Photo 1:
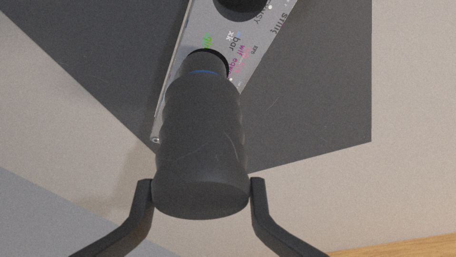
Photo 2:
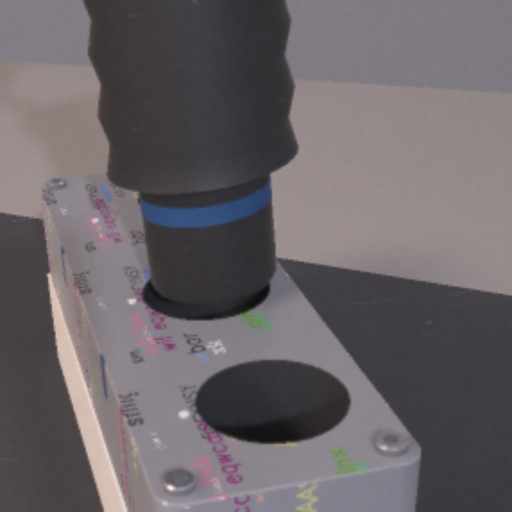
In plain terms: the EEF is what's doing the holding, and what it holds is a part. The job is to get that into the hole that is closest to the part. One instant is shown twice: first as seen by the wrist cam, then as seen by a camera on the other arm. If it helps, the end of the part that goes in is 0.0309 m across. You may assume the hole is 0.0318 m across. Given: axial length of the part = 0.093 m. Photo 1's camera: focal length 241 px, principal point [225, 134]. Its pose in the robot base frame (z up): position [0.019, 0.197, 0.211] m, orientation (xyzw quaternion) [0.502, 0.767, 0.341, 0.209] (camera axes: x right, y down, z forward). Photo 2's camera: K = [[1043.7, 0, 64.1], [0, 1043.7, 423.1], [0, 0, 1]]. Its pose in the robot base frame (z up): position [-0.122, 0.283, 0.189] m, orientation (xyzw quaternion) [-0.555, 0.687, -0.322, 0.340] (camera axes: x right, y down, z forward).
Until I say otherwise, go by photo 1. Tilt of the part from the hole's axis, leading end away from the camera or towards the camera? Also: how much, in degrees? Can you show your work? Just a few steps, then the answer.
Leading end at [203, 71]
50 mm back along its center line: [202, 127]
If it were straight, that would be at [199, 123]
The difference has a component of 4.7 px away from the camera
At about 1.31 px/mm, that's 4.7 / 1.31 = 3.6 mm
Its back end leans asin(3.6 / 50) = 4° that way, so its leading end points towards the camera
=> towards, 4 degrees
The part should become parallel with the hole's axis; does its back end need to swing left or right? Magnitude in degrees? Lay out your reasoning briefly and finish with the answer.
Leading end at [203, 71]
50 mm back along its center line: [202, 127]
If it were straight, that would be at [199, 123]
The difference has a component of 3.4 px right
At about 1.87 px/mm, that's 3.4 / 1.87 = 1.8 mm
Its back end leans asin(1.8 / 50) = 2° that way, so its leading end points left
=> left, 2 degrees
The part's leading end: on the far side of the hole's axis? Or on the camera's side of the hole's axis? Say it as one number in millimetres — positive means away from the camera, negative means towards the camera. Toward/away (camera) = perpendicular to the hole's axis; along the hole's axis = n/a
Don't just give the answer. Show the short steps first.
Photo 1: leading end at [203, 71], hole at [206, 70]
Photo 2: leading end at [213, 277], hole at [205, 289]
Let g be the gap along the axis, d the offset away from photo 1's camera, and s the offset to the right in photo 1
s ≈ -2.0 mm
In photo 1 it looks 0.9 mm out along the axis: 0.53 g + 0.85 d + 0.01 s = 0.9
In photo 2 it looks 2.9 mm out along the axis: 0.89 g + 0.39 d - 0.24 s = 2.9
Solving: g = 3.1 mm, d = -0.8 mm
=> -0.8
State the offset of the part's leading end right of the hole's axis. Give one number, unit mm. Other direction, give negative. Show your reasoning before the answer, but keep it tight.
Leading end at [203, 71], hole at [206, 70]
Gap along the axis ≈ 3.1 mm
Pushed straight in, it lands at [203, 68]
Its miss has a component of 2.9 px left
Scale that way ≈ 1.47 px/mm
Offset = 2.9 / 1.47 = 2.0 mm
=> -2.0
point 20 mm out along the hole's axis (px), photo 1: [205, 87]
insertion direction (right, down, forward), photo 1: [-0.02, -0.73, 0.68]
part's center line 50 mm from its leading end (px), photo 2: [191, 73]
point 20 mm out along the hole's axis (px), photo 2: [202, 214]
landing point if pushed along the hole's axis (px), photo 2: [214, 288]
